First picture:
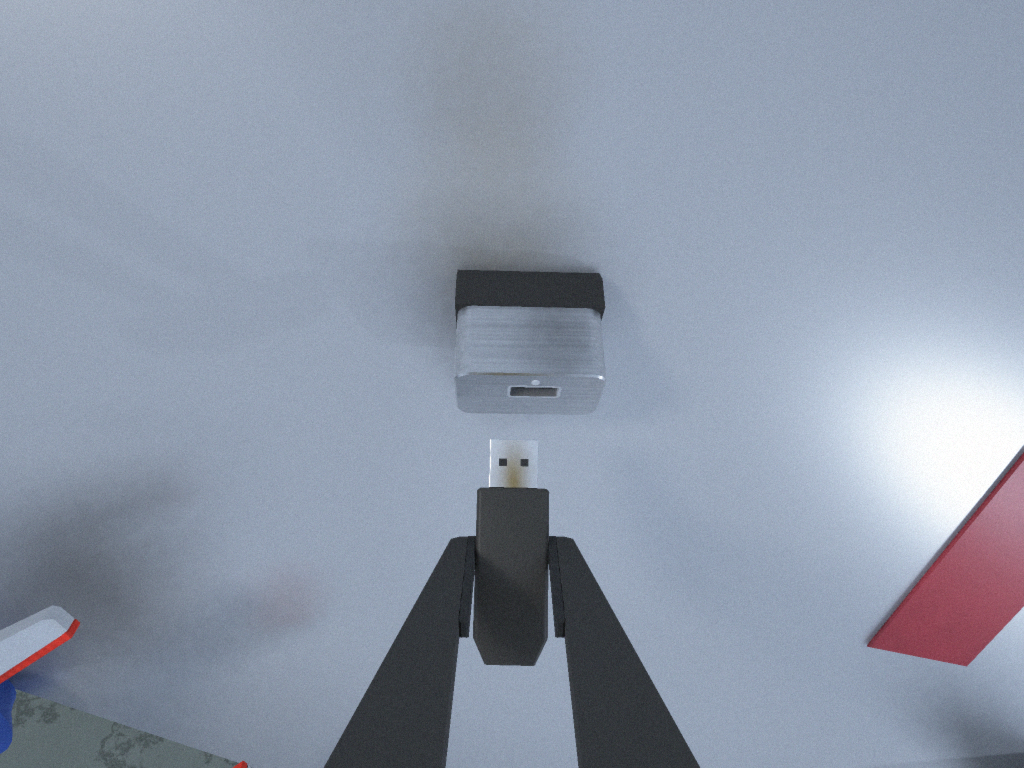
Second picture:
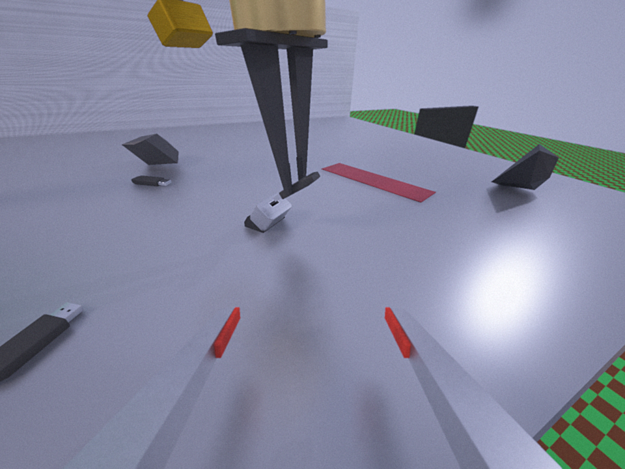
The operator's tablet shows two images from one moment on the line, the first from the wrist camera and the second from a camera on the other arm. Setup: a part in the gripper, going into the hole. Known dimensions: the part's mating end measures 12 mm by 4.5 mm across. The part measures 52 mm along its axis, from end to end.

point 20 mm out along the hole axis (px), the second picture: (282, 190)
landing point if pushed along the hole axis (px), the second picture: (271, 205)
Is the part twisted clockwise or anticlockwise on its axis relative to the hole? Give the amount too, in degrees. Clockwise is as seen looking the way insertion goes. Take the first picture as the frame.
2 deg anticlockwise
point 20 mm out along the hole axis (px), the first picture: (535, 464)
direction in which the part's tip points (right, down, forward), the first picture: [0.02, -0.99, 0.16]
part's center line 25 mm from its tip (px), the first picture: (512, 542)
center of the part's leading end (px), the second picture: (277, 197)
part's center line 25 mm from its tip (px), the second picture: (294, 187)
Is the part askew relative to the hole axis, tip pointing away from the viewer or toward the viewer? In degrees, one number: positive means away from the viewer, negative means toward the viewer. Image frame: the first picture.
-20
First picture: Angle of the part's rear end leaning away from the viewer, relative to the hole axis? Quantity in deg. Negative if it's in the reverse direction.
20
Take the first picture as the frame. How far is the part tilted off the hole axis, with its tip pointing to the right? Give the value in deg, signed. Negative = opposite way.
2
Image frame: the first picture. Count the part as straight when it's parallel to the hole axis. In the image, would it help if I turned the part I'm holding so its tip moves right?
No
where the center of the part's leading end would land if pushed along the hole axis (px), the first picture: (514, 393)
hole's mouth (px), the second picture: (274, 203)
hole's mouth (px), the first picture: (534, 391)
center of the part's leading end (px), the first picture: (514, 439)
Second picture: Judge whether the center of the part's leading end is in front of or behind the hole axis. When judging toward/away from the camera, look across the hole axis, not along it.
in front
